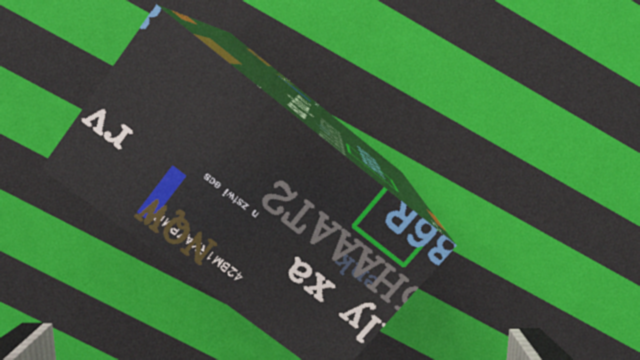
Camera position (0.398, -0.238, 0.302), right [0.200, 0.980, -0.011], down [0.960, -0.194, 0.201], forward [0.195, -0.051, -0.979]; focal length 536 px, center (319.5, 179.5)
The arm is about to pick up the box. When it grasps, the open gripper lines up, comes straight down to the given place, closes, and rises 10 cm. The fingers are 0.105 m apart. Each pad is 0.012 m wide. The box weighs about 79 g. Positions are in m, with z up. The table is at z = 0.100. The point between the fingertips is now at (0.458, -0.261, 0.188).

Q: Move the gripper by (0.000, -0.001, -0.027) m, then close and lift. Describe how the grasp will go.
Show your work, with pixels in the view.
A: Open fingertips: (99, 297) and (471, 301)
Their height above the table: 0.061 m
Way in: clear.
The fingers overlap it by 0.026 m from their tips.
They meet a corner or a slope.
That's too steep for friction to hold.
Answer: It slips out as the fingers close.

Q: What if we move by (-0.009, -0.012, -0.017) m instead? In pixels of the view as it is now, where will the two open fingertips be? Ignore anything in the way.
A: (33, 292) and (433, 296)
